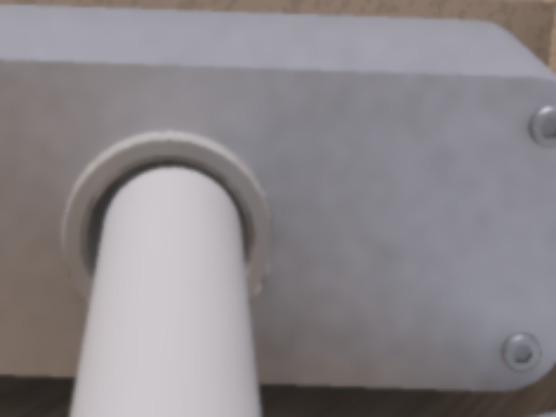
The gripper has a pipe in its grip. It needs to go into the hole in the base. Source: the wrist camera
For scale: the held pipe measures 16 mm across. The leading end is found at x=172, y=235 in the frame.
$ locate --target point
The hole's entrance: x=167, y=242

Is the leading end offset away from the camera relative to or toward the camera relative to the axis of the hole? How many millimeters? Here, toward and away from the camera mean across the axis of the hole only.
Toward, 2 mm
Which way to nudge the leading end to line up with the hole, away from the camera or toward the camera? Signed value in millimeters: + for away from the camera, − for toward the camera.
2
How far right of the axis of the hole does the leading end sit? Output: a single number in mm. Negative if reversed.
1
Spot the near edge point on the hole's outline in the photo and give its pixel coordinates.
x=170, y=162
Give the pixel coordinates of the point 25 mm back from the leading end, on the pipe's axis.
x=169, y=303
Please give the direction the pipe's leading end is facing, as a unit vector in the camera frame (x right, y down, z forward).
[0.01, -0.40, 0.92]
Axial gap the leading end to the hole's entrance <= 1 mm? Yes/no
No
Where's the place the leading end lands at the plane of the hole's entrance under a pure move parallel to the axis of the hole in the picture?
x=172, y=227
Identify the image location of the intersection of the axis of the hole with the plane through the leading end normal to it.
x=167, y=251
